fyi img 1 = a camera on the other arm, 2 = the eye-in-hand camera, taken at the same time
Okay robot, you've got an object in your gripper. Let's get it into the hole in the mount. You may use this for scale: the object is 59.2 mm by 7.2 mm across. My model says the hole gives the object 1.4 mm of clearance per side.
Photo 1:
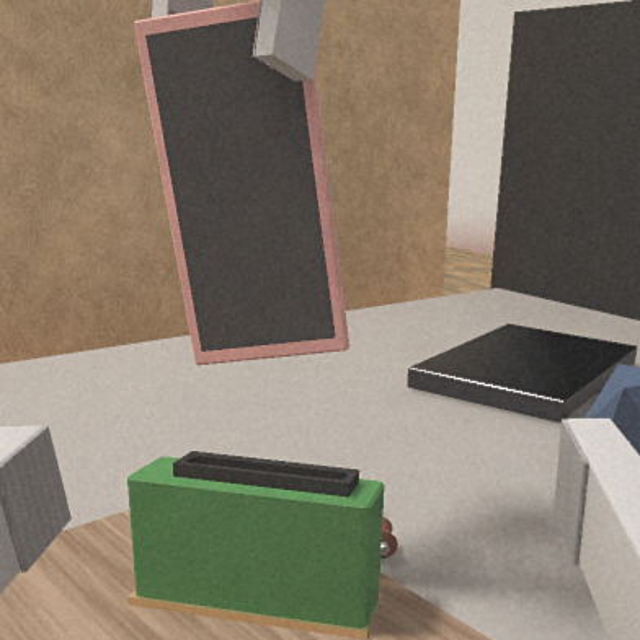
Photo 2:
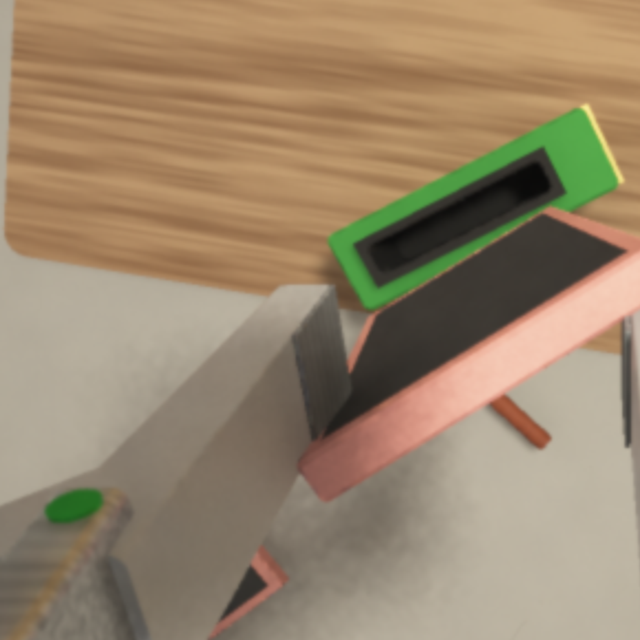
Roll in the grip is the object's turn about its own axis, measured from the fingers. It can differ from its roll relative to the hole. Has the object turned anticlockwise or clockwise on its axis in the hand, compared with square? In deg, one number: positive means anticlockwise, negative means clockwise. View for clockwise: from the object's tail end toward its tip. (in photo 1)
30
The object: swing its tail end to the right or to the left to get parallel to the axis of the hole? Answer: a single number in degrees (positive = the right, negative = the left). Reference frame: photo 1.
8
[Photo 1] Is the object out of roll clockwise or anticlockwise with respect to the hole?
Anticlockwise
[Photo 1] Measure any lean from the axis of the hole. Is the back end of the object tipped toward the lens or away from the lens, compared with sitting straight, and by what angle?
Away from the lens, 6°
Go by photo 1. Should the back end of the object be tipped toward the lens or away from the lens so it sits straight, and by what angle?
Toward the lens, 6°
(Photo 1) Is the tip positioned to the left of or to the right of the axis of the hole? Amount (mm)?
2.3 mm right
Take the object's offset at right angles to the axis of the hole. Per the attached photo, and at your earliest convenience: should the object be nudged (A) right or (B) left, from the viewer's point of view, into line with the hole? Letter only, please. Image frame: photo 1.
B
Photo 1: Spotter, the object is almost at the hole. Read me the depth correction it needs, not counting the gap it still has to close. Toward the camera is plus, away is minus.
+13.5 mm
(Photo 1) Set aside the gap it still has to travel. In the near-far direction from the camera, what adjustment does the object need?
Move it nearer the camera.
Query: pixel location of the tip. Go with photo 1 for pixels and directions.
(272, 357)
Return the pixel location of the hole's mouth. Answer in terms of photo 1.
(267, 466)
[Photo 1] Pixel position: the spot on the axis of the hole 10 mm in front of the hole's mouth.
(266, 441)
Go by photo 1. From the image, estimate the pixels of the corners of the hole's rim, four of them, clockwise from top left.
(184, 461), (196, 453), (349, 471), (342, 479)
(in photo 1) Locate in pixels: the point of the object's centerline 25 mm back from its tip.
(262, 289)
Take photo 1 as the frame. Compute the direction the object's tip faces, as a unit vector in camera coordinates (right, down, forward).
[0.11, 0.96, 0.26]
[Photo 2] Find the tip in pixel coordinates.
(466, 272)
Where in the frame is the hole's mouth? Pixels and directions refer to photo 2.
(458, 219)
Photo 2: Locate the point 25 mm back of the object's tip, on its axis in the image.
(469, 284)
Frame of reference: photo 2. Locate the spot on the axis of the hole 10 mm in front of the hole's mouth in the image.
(453, 222)
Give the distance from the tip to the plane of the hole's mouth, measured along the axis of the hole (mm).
39.1
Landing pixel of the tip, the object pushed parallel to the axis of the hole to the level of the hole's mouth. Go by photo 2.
(485, 253)
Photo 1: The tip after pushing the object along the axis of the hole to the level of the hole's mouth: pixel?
(273, 455)
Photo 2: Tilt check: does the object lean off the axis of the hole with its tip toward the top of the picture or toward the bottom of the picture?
Down
